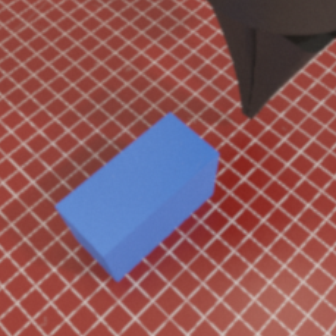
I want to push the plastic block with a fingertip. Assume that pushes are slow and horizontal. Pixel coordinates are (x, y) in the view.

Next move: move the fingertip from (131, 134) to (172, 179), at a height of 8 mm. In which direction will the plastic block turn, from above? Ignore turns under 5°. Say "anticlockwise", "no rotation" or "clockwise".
clockwise
